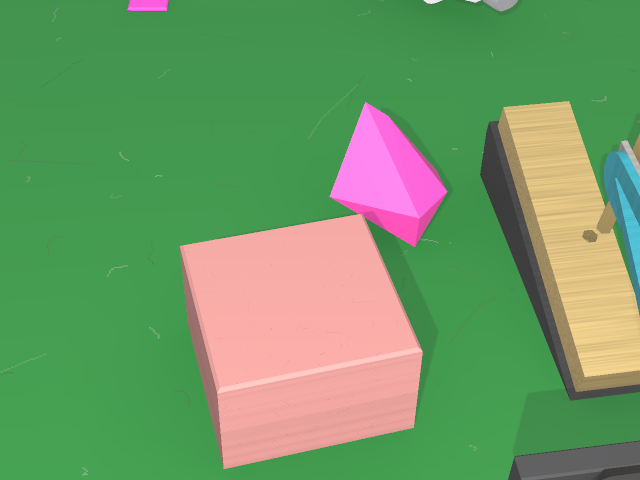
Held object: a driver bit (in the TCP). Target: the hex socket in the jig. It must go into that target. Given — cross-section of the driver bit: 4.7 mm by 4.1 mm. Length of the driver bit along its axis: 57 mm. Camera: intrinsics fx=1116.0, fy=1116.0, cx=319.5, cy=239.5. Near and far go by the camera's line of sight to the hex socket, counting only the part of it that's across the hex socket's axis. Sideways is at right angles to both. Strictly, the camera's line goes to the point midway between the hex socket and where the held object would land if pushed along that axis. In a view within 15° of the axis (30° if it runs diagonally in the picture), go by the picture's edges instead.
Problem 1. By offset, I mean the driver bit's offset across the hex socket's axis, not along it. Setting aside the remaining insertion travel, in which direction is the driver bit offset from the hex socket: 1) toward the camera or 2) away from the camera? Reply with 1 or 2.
1

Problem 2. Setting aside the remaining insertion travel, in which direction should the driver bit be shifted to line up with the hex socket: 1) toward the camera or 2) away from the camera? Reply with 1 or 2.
2

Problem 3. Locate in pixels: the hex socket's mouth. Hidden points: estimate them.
[590, 236]

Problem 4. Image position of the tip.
[603, 228]

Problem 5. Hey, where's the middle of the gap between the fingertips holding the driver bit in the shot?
[629, 159]

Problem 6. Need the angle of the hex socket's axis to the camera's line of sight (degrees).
36

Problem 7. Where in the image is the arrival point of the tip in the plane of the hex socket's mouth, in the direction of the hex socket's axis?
[596, 242]
